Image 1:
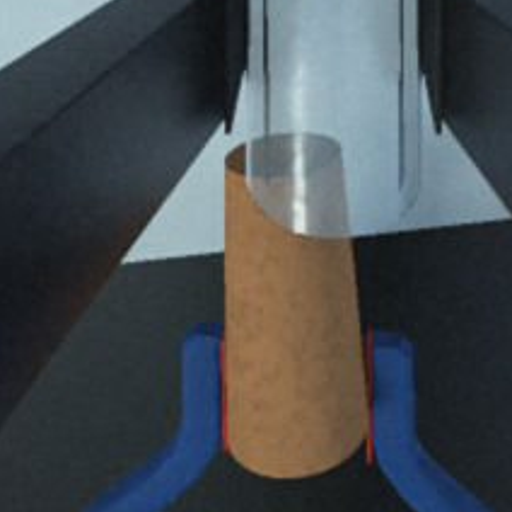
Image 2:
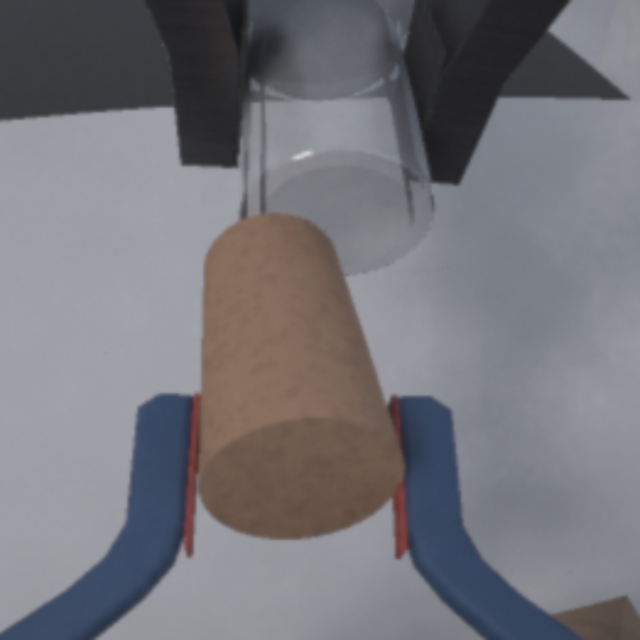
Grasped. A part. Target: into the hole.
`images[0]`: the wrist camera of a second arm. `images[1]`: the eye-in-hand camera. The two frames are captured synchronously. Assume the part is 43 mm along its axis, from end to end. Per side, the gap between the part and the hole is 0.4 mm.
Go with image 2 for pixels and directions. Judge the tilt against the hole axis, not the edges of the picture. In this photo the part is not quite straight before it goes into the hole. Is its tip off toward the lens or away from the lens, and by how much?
Away from the lens, 16°

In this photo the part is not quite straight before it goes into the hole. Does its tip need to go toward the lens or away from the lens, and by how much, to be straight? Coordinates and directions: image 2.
Toward the lens, 16°

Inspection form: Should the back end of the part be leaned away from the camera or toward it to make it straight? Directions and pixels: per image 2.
The back end should be leaned 16° away from the camera.

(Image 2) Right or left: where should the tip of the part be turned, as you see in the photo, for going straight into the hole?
right

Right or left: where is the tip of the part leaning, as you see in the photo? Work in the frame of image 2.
left

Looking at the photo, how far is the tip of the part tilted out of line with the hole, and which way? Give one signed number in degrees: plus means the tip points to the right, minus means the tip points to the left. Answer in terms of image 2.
-6°

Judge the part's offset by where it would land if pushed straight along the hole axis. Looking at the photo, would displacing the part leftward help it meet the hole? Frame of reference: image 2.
No

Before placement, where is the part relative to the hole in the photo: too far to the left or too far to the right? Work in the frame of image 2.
It's too far to the left.

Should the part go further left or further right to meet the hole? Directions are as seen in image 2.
right

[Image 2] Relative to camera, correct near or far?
Near

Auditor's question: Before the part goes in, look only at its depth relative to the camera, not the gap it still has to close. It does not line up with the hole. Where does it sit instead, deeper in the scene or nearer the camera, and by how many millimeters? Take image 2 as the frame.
Deeper in the scene, 8 mm

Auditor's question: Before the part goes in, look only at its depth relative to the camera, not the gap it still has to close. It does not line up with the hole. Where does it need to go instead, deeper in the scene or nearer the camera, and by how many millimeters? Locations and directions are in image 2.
Nearer the camera, 8 mm
